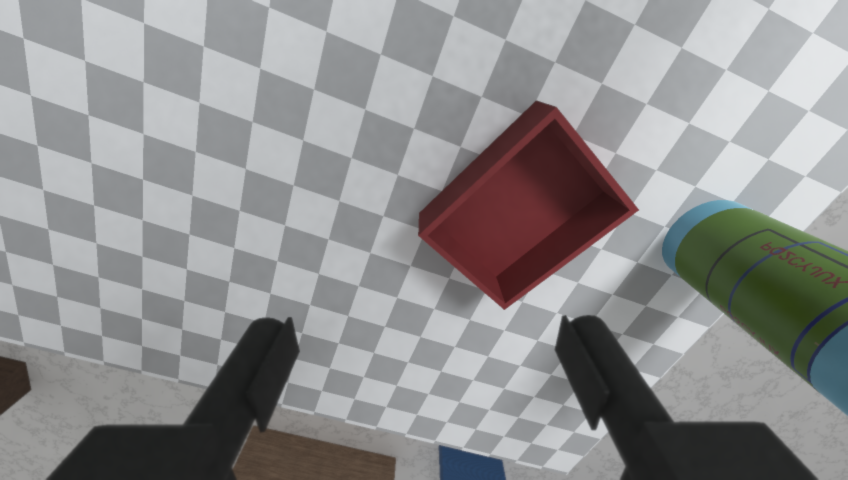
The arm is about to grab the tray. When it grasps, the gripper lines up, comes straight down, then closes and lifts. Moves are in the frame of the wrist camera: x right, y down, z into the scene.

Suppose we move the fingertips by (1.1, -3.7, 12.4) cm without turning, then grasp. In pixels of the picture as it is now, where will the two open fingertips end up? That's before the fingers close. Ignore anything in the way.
(384, 225) and (500, 224)

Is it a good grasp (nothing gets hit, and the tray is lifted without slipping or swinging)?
Yes
